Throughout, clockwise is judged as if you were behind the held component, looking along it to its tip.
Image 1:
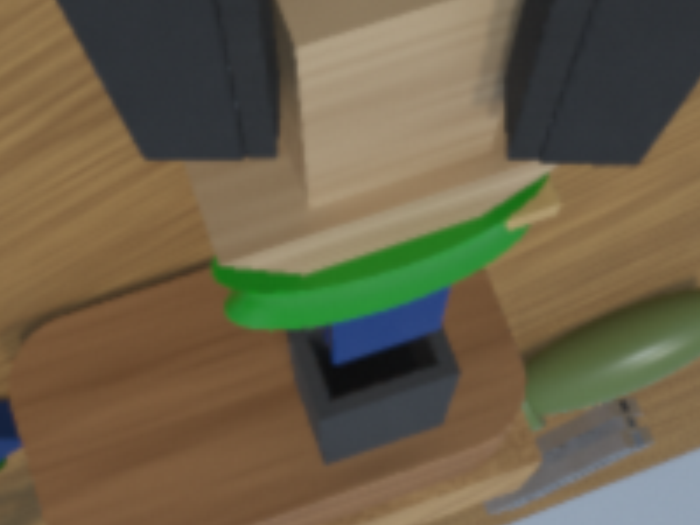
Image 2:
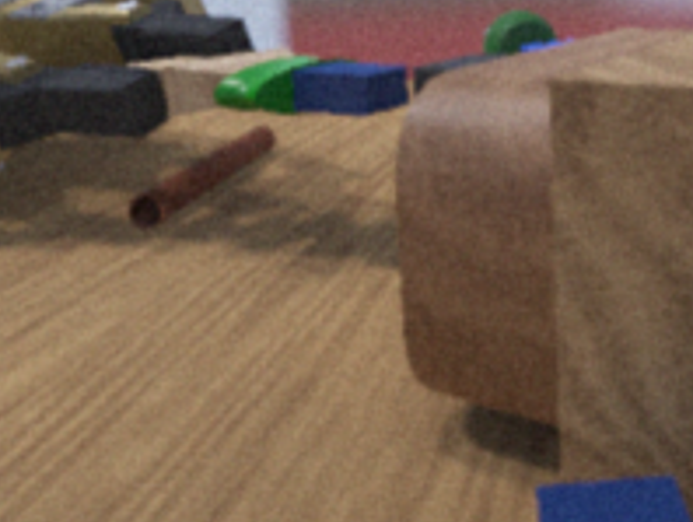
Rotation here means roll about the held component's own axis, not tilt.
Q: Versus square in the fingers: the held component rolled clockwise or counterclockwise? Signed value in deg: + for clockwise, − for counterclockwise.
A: -20

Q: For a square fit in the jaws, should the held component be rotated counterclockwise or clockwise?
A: Clockwise

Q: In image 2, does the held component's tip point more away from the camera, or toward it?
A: Toward
